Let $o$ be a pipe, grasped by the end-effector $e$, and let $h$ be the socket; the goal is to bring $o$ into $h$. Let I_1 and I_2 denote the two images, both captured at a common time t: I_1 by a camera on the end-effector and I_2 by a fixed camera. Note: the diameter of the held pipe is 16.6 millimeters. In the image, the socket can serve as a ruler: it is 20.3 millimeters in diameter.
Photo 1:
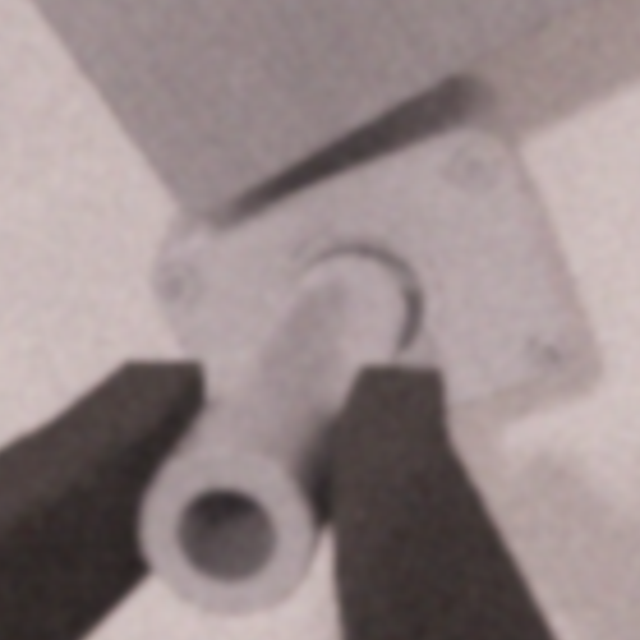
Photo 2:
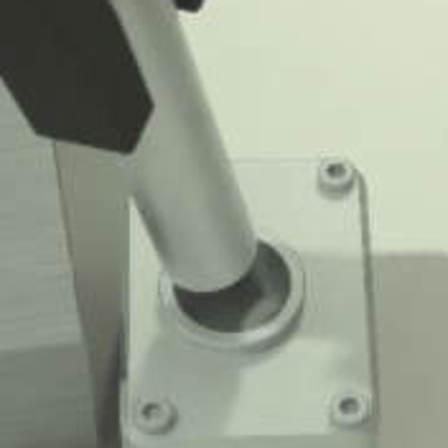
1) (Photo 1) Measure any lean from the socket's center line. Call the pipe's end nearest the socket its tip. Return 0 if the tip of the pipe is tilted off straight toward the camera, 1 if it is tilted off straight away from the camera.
1

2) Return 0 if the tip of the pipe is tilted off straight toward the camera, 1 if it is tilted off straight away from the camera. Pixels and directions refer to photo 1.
1

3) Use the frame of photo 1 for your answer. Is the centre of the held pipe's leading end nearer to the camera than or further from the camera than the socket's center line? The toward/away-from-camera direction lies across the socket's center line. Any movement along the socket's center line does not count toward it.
nearer

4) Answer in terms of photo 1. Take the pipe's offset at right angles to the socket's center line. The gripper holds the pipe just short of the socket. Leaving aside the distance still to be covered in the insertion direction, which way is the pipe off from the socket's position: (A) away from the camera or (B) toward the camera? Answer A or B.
B

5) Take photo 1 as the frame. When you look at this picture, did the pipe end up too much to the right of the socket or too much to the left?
left

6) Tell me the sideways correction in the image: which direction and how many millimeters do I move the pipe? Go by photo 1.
Right, 1.6 mm

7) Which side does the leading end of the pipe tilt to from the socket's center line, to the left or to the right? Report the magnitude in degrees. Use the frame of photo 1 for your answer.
6 degrees right
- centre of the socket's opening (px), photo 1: [359, 306]
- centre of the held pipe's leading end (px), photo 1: [347, 311]
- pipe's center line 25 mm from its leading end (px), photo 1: [321, 358]
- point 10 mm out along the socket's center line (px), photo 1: [357, 334]
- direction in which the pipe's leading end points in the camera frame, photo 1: [0.06, -0.43, 0.90]
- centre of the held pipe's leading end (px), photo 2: [208, 249]
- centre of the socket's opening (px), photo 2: [232, 282]
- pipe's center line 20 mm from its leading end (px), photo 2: [182, 181]
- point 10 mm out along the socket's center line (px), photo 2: [231, 249]
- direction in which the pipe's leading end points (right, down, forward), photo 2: [0.11, 0.52, 0.85]
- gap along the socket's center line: 10.0 mm
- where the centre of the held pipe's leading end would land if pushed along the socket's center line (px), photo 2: [209, 282]
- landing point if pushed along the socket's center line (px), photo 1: [350, 284]
